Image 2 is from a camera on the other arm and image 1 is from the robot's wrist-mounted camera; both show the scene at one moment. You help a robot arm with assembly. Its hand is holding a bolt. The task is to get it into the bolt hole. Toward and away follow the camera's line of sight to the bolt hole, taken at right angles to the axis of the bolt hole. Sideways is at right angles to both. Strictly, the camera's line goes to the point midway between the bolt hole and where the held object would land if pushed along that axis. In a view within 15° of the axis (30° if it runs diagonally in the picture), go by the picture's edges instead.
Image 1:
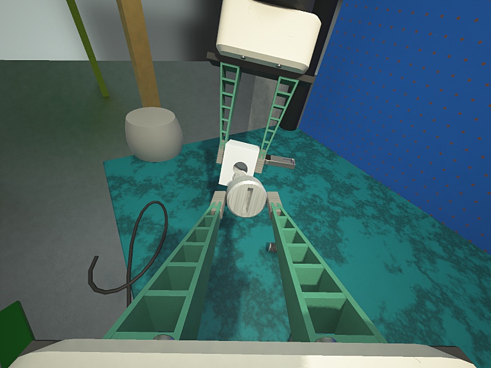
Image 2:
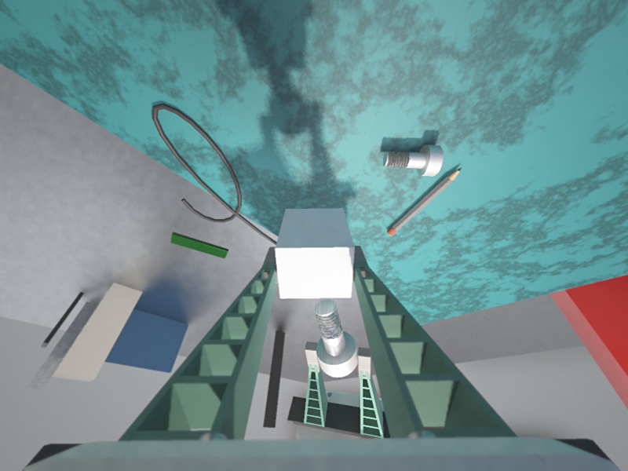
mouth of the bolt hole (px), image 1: [240, 169]
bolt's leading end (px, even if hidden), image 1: [240, 177]
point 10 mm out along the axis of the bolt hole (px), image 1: [239, 171]
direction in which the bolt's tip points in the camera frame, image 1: [-0.12, -0.35, 0.93]
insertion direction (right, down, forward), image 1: [0.10, -0.38, 0.92]
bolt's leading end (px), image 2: [324, 306]
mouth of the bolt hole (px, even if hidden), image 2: [319, 270]
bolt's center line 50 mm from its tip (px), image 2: [338, 356]
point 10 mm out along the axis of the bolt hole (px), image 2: [319, 282]
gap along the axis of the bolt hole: 29.5 mm
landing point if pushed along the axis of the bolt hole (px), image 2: [325, 271]
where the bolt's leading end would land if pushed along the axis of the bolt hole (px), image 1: [243, 168]
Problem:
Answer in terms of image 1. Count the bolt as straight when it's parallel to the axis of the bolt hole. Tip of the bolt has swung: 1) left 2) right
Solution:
1
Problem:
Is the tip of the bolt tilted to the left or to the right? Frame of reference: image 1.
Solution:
The tip is tilted to the left.
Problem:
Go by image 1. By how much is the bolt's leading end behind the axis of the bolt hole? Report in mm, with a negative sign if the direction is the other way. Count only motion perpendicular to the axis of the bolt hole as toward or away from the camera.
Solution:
-1.9
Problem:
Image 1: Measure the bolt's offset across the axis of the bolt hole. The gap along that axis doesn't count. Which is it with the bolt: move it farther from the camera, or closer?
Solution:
Move it farther from the camera, 1.9 mm.
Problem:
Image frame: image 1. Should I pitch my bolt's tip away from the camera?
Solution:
No.
